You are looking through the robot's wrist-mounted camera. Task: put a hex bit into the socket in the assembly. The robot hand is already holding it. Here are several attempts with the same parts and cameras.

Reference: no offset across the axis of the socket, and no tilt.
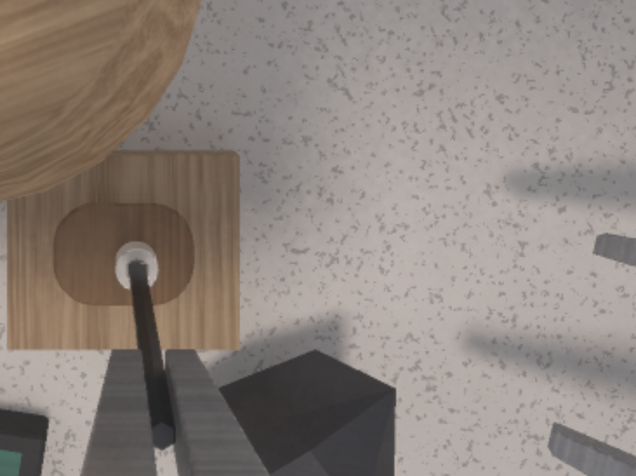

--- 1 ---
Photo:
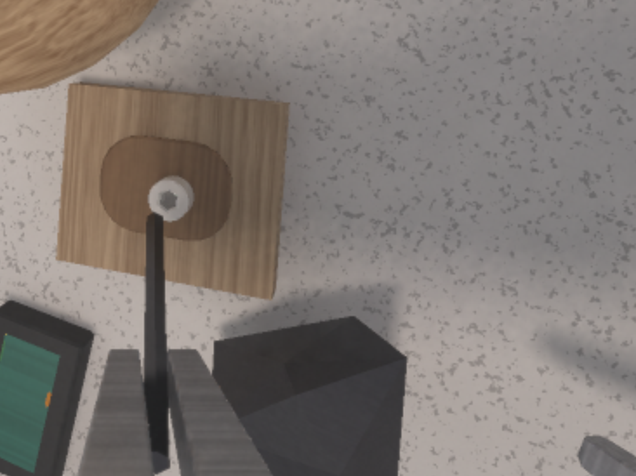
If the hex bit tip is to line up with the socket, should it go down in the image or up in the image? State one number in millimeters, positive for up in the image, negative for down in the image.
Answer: 3
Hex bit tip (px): (154, 220)
